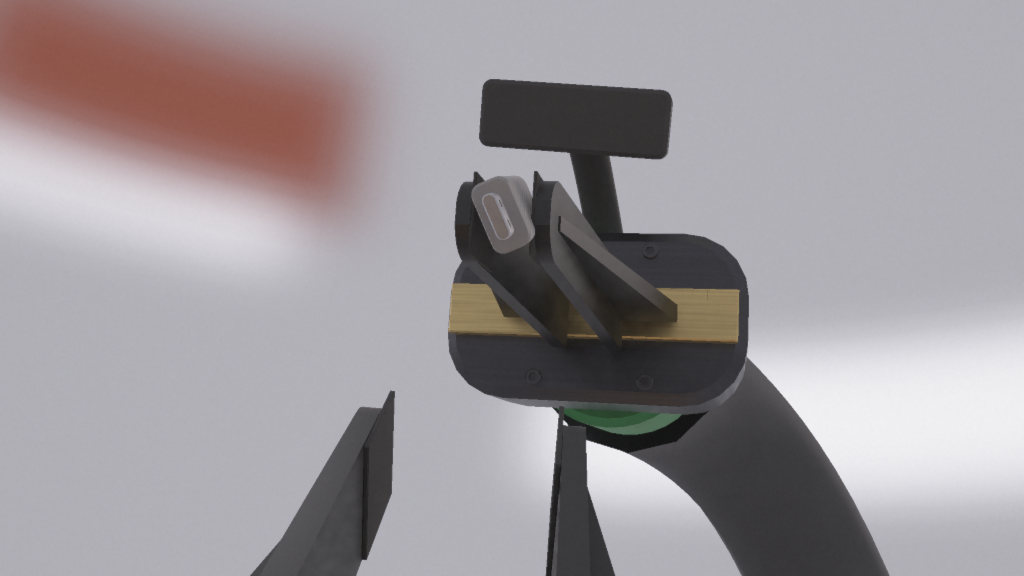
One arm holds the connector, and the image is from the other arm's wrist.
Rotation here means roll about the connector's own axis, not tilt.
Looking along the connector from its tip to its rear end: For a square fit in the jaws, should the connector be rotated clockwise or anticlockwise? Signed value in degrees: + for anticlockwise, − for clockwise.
-23
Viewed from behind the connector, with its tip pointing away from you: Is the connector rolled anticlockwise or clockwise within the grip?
Clockwise
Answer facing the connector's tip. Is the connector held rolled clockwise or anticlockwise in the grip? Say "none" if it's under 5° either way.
Anticlockwise
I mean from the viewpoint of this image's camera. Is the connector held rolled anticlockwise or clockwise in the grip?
Anticlockwise
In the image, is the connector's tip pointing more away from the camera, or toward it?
Toward
